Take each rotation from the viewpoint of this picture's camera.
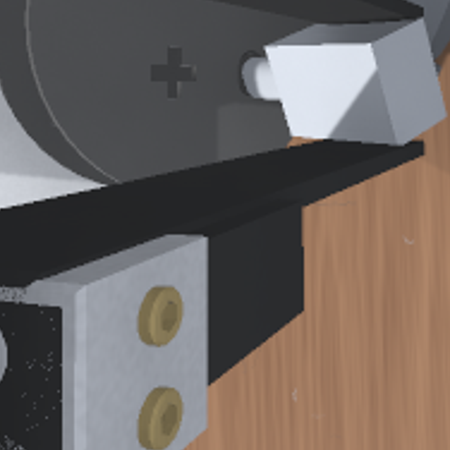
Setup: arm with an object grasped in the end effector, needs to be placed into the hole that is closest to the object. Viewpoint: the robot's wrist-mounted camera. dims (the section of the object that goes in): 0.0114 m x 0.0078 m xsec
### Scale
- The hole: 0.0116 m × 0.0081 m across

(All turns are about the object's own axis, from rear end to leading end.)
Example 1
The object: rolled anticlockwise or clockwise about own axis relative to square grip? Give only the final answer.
Anticlockwise
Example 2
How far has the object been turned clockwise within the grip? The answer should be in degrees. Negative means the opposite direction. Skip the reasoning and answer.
-21
